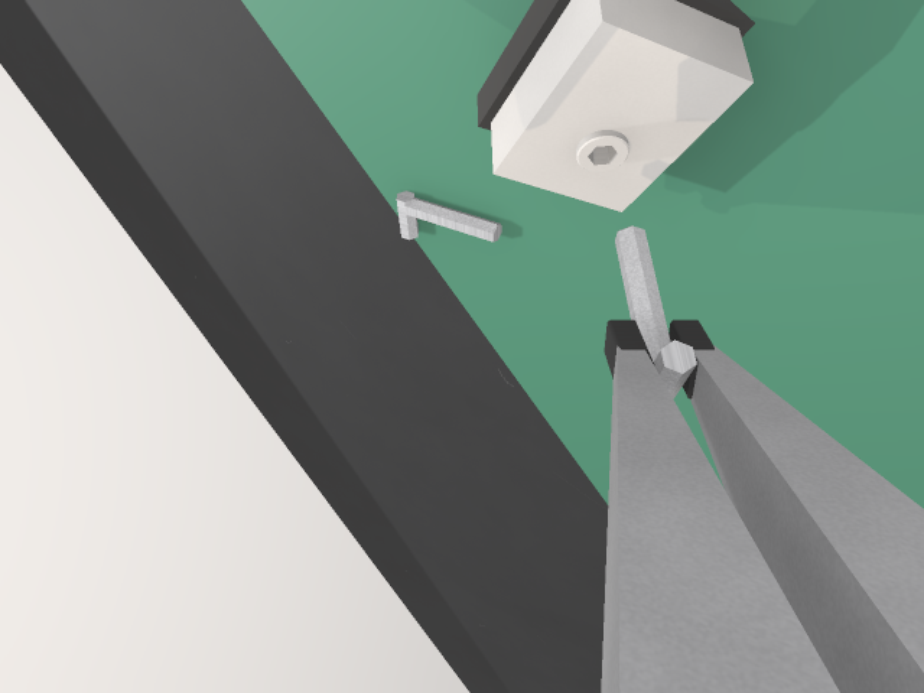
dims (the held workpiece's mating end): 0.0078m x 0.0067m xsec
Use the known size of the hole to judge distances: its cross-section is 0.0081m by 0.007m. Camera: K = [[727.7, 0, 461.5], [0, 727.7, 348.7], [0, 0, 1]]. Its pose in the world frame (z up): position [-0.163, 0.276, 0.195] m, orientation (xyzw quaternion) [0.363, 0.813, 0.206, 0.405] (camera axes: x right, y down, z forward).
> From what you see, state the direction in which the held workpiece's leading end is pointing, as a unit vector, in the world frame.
[0.01, -0.62, -0.78]
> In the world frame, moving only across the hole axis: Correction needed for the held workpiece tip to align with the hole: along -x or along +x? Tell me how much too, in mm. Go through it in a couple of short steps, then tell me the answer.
Move right ≈ -3.8 mm, along [-0.64, 0.63, -0.44]
Move to the far side ≈ 0.0 mm, along [0.77, 0.52, -0.36]
x: -3.8 × -0.64 + 0.0 × 0.77 = 2.4 mm
So: 2.4 mm +x
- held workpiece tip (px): (629, 233)
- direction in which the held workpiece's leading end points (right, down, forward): [-0.08, -0.89, 0.44]
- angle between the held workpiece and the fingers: 34 degrees
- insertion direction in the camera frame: [-0.01, -0.89, 0.46]
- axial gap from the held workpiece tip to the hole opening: 26.2 mm
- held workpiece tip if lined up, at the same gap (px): (613, 236)
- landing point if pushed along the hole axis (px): (617, 152)
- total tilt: 4 degrees
